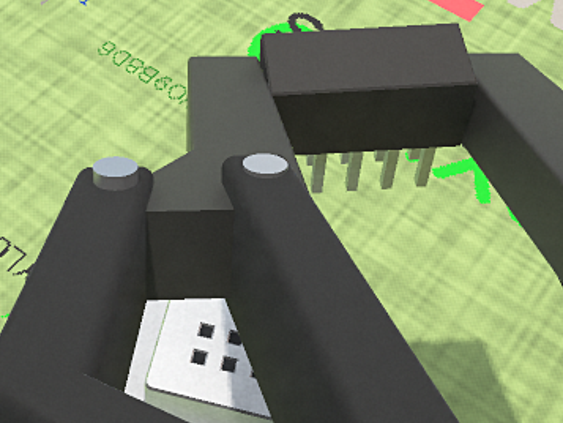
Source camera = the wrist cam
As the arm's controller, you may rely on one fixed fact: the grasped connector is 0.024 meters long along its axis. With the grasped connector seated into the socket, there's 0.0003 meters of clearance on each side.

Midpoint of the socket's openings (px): [262, 358]
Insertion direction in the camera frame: [-0.05, 0.63, 0.78]
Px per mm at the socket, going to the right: 6.1
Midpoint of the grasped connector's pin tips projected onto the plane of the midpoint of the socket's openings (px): [313, 297]

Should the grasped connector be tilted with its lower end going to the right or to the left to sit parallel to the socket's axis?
Left

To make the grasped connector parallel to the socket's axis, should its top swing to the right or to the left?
Right

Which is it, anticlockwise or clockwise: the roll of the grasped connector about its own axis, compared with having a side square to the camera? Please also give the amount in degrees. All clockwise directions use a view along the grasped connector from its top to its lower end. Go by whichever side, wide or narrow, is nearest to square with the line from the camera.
Anticlockwise, 16°

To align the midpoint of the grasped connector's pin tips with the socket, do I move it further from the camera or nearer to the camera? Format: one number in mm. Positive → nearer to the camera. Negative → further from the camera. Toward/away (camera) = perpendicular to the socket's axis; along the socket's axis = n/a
14

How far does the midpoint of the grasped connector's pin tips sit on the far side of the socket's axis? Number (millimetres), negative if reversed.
14

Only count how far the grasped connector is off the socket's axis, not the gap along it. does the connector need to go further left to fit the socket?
yes

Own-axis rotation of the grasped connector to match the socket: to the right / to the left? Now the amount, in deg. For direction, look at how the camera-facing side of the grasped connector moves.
Left, 17°

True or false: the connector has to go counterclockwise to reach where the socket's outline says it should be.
False.
